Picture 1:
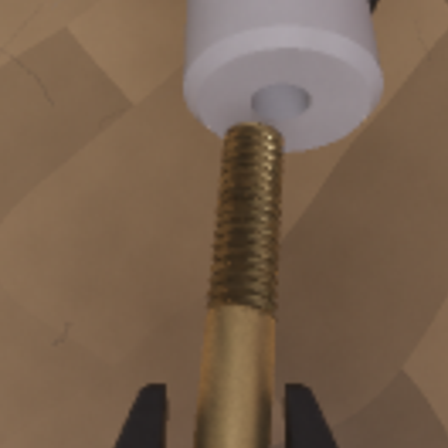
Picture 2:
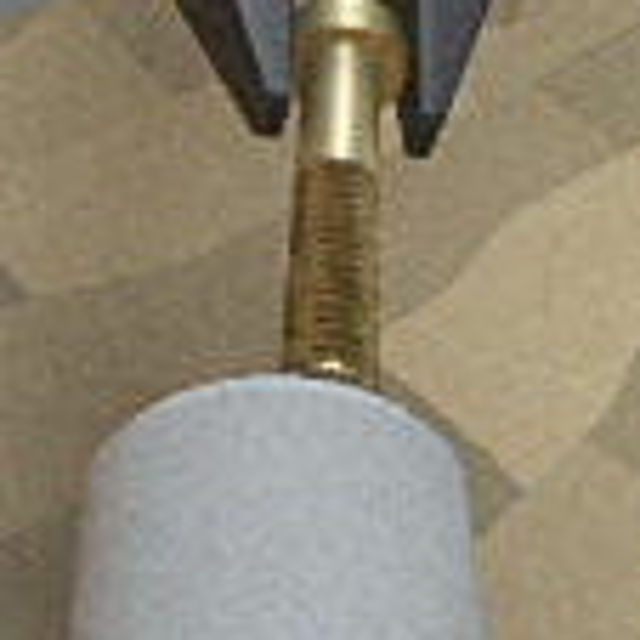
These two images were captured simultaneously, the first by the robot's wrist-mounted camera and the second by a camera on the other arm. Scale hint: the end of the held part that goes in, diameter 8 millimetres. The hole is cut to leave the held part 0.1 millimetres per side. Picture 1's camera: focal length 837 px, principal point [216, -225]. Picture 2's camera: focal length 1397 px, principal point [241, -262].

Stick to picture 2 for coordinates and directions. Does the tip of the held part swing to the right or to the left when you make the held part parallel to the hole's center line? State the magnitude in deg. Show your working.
Tip at [327, 402]
30 mm back along its center line: [339, 116]
If it were straight, that would be at [313, 96]
The difference has a component of 26.2 px to the right
At about 10.57 px/mm, that's 26.2 / 10.57 = 2.5 mm
Its rear end leans asin(2.5 / 30) = 5° that way, so its tip points to the left
Final answer: right, 5 deg
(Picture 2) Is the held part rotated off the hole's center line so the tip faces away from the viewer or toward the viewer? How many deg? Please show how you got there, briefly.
Tip at [327, 402]
30 mm back along its center line: [339, 116]
If it were straight, that would be at [313, 96]
The difference has a component of 19.3 px away from the viewer
At about 7.07 px/mm, that's 19.3 / 7.07 = 2.7 mm
Its rear end leans asin(2.7 / 30) = 5° that way, so its tip points toward the viewer
Final answer: toward, 5 deg
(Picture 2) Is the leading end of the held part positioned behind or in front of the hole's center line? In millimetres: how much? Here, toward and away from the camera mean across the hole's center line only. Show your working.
Picture 2: tip at [327, 402], hole at [280, 465]
Picture 1: tip at [254, 136], hole at [280, 102]
Let g be the gap along the axis, d the offset away from picture 2's camera, and s the offset to the right in picture 2
s ≈ 3.7 mm
In picture 2 it looks 4.3 mm out along the axis: 0.89 g - 0.46 d + 0.01 s = 4.3
In picture 1 it looks 4.0 mm out along the axis: 0.83 g + 0.53 d - 0.17 s = 4.0
Solving: g = 5.1 mm, d = 0.7 mm
Final answer: behind, 0.7 mm
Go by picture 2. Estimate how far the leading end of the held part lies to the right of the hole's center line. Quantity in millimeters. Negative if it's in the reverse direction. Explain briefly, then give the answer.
Tip at [327, 402], hole at [280, 465]
Gap along the axis ≈ 5.2 mm
Pushed straight in, it lands at [331, 469]
Its miss has a component of 50.4 px to the right
Scale that way ≈ 13.62 px/mm
Offset = 50.4 / 13.62 = 3.7 mm
Final answer: +3.7
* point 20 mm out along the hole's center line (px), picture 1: [290, 255]
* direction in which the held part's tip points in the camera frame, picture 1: [0.10, -0.62, 0.78]
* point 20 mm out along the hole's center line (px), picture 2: [276, 231]
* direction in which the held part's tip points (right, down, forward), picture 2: [-0.09, 0.50, -0.86]
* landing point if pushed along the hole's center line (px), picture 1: [252, 101]
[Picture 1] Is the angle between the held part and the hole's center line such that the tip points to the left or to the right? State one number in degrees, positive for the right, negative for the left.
+6
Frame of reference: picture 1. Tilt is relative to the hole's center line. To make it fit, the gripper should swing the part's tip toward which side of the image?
Left
